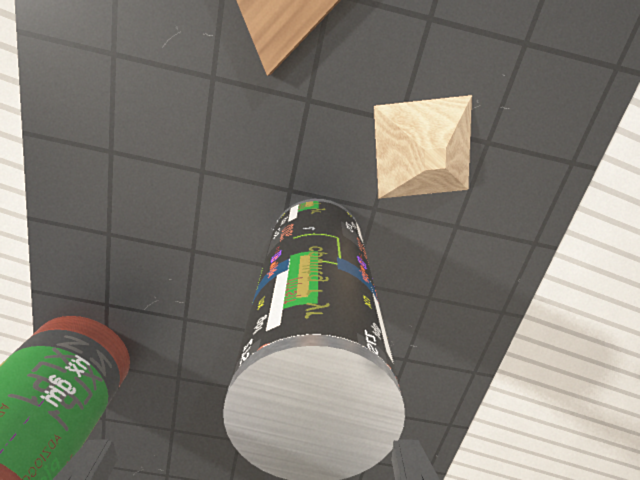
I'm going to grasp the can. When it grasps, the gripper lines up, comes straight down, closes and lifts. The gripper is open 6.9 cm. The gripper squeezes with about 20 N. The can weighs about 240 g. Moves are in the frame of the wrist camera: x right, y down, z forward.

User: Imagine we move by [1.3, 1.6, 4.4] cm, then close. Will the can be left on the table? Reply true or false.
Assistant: true

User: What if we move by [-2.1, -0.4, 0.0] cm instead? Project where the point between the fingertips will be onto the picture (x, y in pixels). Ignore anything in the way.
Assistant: [170, 431]

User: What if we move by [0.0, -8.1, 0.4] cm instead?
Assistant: [256, 128]
